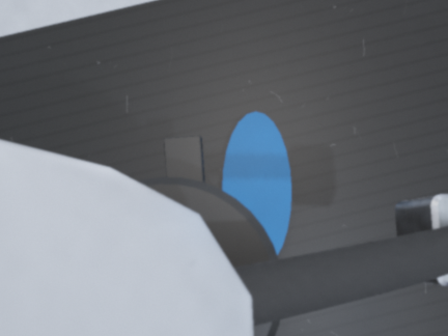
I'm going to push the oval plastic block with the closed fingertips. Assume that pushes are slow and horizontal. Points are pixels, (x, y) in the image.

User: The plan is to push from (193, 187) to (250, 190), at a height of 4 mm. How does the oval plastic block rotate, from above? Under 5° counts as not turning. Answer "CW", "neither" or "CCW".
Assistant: neither
